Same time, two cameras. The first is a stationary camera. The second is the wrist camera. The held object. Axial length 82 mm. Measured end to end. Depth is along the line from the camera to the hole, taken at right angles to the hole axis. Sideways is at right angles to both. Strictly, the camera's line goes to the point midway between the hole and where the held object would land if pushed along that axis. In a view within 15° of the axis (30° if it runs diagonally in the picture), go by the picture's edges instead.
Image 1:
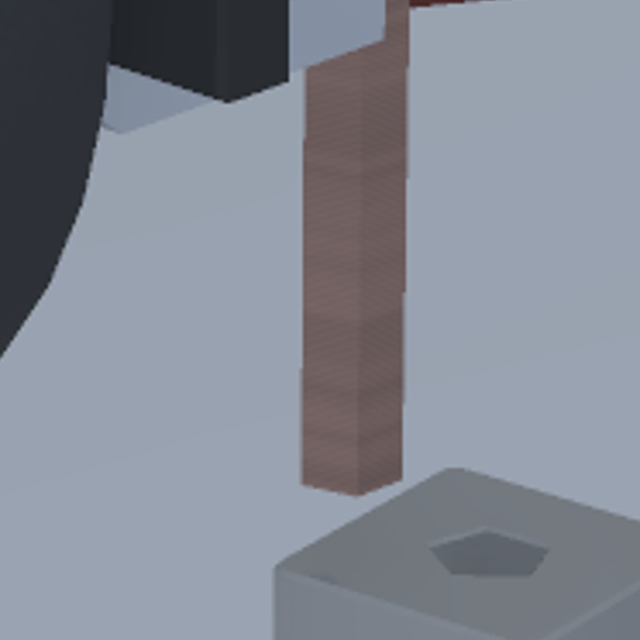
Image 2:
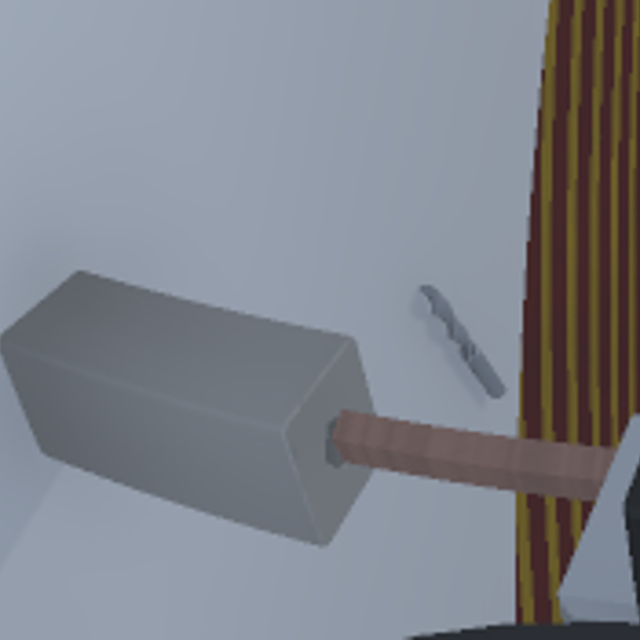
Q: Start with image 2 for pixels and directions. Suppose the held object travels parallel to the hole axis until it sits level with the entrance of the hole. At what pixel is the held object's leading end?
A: (306, 424)
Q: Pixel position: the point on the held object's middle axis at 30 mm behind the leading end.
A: (568, 468)
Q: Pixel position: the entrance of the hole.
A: (339, 441)
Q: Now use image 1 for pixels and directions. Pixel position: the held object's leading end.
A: (349, 476)
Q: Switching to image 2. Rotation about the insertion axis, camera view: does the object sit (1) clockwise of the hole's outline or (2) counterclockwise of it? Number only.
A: 1
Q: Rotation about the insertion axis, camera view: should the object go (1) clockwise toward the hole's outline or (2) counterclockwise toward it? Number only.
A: 2
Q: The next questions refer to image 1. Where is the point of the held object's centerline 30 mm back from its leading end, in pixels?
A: (353, 69)
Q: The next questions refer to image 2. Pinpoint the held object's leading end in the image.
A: (345, 433)
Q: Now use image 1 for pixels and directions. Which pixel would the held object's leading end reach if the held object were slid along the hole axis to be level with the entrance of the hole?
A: (347, 552)
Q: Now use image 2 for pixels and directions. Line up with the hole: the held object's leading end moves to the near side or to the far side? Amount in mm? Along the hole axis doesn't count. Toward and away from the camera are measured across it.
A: Far side, 9.9 mm
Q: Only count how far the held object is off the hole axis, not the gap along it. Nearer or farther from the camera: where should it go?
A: farther
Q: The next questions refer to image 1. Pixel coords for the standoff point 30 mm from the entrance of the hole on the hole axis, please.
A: (501, 154)
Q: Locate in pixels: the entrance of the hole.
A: (489, 552)
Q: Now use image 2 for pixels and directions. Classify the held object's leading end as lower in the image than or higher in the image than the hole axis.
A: Higher
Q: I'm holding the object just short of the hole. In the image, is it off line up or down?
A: up
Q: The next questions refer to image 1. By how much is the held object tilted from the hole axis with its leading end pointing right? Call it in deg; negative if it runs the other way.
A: 0.4
